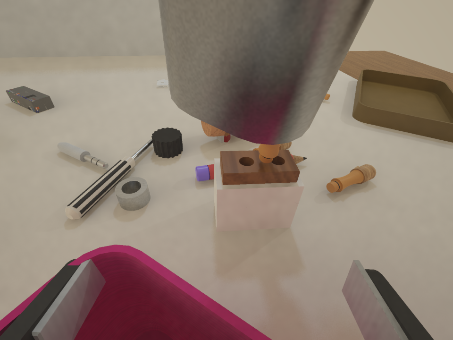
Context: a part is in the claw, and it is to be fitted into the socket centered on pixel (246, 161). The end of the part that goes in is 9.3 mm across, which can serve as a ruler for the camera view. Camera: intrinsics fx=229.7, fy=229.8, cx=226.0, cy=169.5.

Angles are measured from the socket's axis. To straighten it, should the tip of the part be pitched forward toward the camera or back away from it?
The tip should be pitched forward toward the camera.
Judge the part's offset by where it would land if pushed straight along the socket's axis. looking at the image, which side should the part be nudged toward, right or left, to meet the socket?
left
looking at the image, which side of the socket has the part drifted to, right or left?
right
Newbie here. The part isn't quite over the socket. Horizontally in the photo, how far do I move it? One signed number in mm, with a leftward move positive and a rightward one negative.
+12 mm
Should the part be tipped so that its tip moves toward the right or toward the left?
Its tip should move toward the right.
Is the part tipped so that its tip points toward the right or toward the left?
Its tip points toward the left.
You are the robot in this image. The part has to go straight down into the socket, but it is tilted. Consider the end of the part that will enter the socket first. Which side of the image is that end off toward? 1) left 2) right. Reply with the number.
1
